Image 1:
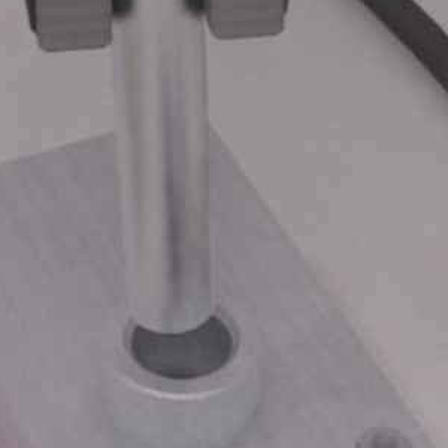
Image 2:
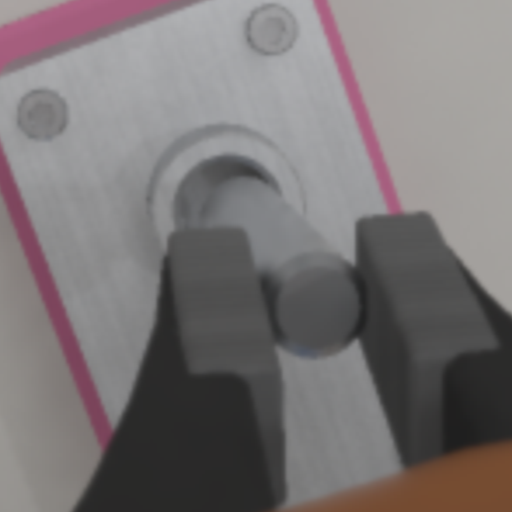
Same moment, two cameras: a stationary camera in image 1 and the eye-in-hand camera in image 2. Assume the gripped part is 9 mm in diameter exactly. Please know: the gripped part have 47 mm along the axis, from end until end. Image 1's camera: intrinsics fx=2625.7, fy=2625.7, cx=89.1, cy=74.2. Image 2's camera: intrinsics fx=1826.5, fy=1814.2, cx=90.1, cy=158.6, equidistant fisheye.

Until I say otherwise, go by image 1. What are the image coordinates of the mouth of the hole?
(181,337)
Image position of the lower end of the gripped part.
(171,309)
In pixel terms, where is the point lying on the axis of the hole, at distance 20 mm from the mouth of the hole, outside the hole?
(183,193)
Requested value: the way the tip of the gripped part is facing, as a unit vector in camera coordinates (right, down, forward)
[0.06, 0.77, 0.64]
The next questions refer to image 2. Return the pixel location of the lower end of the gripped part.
(241,217)
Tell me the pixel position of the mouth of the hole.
(228,209)
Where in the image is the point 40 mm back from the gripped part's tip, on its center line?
(303,291)
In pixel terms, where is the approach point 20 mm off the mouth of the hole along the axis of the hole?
(245,241)
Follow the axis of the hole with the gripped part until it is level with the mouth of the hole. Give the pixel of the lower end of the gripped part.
(238,211)
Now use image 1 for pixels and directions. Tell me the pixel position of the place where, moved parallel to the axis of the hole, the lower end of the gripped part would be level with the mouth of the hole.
(171,336)
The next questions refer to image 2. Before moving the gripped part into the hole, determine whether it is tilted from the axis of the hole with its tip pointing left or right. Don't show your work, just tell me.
Left
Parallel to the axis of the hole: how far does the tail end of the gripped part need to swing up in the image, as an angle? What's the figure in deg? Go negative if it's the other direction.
-0.2
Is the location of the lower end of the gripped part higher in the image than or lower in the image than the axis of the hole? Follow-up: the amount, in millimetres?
Lower, 0.2 mm
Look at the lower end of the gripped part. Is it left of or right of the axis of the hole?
Right
